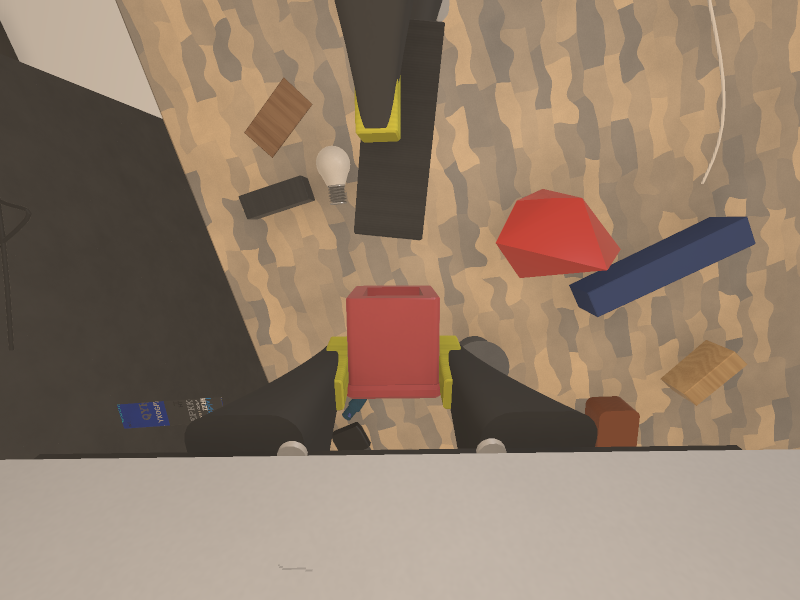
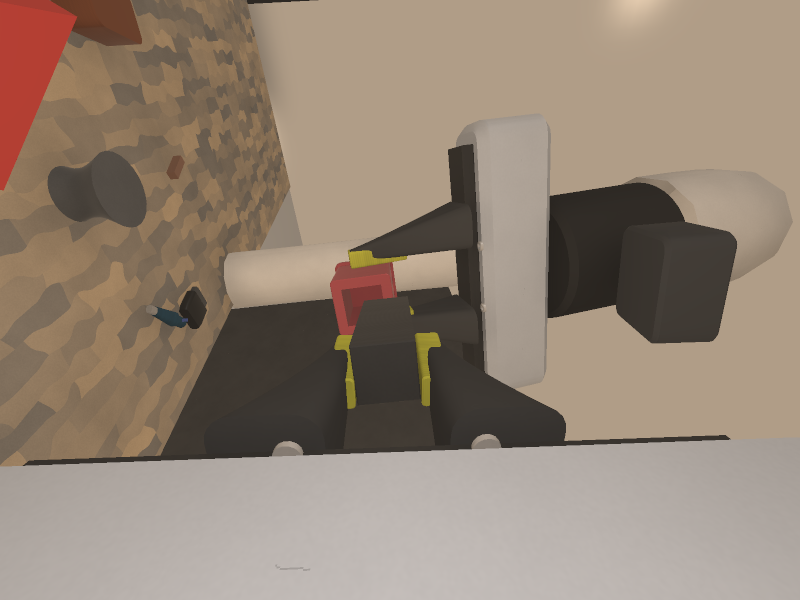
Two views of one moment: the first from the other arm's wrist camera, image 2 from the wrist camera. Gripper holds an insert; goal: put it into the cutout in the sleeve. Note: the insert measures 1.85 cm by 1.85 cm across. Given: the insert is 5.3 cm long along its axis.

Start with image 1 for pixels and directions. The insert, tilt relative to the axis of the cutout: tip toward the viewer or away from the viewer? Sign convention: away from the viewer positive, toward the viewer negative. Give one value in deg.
0

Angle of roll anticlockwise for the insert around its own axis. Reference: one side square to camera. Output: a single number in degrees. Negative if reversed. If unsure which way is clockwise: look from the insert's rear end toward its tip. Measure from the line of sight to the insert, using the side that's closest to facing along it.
-3

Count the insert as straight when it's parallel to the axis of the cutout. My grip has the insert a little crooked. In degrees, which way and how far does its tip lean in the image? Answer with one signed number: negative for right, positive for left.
6°

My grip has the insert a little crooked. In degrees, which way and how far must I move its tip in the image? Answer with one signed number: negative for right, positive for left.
-6°

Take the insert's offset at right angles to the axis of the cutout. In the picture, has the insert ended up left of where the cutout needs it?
Yes

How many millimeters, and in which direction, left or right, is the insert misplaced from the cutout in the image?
1 mm, left

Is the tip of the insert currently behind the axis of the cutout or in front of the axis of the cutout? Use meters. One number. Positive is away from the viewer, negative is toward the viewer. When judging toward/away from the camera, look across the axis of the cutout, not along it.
-0.011
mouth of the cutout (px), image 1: (393, 291)
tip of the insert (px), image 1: (389, 237)
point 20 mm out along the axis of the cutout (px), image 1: (392, 230)
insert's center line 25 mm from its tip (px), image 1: (397, 147)
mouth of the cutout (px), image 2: (364, 305)
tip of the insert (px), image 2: (388, 318)
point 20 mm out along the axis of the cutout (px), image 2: (361, 322)
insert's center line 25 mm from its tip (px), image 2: (387, 339)
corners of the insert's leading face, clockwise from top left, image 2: (364, 300), (407, 295), (411, 336), (369, 341)
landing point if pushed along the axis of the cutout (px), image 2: (388, 304)
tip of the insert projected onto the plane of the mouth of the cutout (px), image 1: (390, 296)

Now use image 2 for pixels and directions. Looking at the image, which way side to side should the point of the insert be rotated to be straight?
Left

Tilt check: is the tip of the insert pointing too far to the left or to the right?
right
